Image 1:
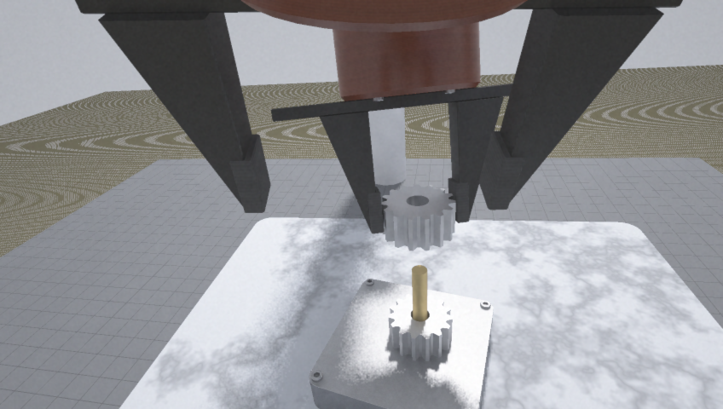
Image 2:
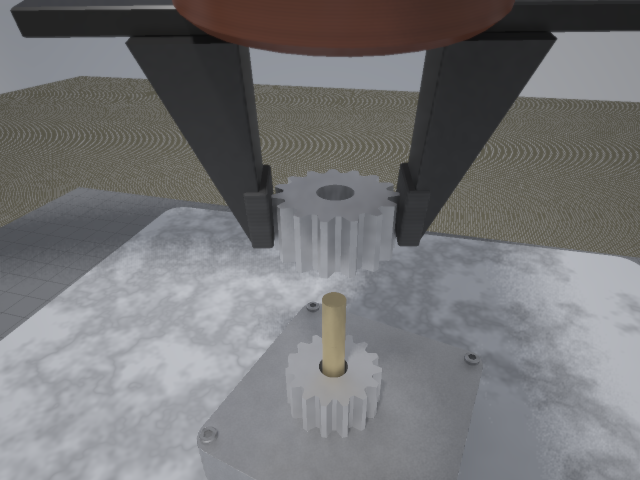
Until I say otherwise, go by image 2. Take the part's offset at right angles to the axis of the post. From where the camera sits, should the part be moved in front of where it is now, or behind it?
behind
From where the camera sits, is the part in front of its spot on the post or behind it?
in front
